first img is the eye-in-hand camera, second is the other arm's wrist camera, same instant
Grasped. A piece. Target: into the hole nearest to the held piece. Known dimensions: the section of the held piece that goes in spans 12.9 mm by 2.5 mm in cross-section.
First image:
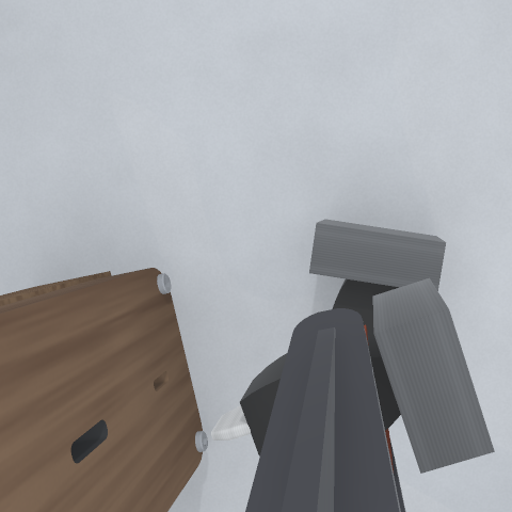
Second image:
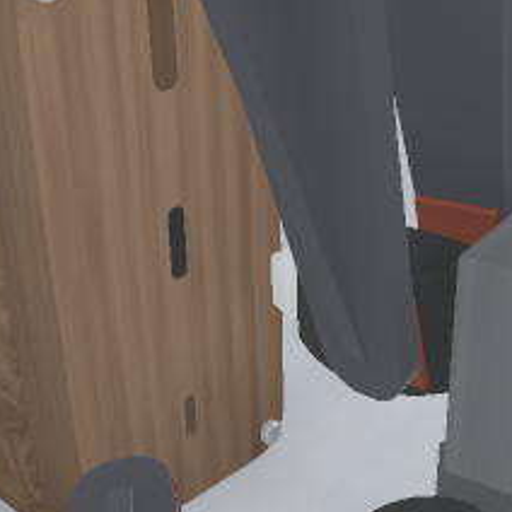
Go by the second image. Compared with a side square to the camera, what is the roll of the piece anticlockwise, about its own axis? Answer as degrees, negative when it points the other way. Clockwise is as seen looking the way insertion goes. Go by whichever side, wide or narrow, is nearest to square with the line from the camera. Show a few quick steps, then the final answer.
Across its tip, its midline runs from (274, 253) to (275, 303)
Square to the camera, that would run from (282, 251) to (268, 305)
So it's rolled about 29° anticlockwise
So: 29

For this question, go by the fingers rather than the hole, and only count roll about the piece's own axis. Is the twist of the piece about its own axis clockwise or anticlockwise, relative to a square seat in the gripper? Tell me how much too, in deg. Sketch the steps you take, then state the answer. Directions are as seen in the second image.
Across its tip, its midline runs from (274, 253) to (275, 303)
Square in the fingers, that would run from (269, 256) to (280, 299)
So it's rolled about 16° clockwise
So: 16 degrees clockwise

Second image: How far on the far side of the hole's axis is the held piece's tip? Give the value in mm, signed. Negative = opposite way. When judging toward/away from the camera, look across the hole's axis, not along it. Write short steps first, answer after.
The second image: tip at (275, 278), hole at (177, 243)
The first image: tip at (218, 427), hole at (90, 440)
Let g be the gap along the axis, d the offset away from the second image's camera, and s the offset downward in the second image
s ≈ 0.9 mm
In the second image it looks 17.6 mm out along the axis: 0.71 g + 0.7 d = 17.6
In the first image it looks 2.1 mm across the axis (down is positive): -0.98 d + 0.2 s = 2.1
Solving: g = 26.7 mm, d = -2.0 mm
So: -2.0

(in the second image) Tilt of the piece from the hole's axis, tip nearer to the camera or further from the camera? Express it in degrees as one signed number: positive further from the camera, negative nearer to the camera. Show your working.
Tip at (275, 278)
30 mm back along its center line: (444, 320)
If it were straight, that would be at (432, 327)
The difference has a component of 10.0 px further from the camera
At about 3.25 px/mm, that's 10.0 / 3.25 = 3.1 mm
Its rear end leans asin(3.1 / 30) = 6° that way, so its tip points nearer to the camera
So: -6
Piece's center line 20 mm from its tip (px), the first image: (312, 398)
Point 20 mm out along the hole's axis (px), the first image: (184, 423)
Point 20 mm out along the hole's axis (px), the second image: (254, 266)
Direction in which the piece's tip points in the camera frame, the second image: [-0.73, -0.24, 0.64]
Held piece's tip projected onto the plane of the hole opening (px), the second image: (169, 245)
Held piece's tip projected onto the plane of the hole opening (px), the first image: (92, 450)
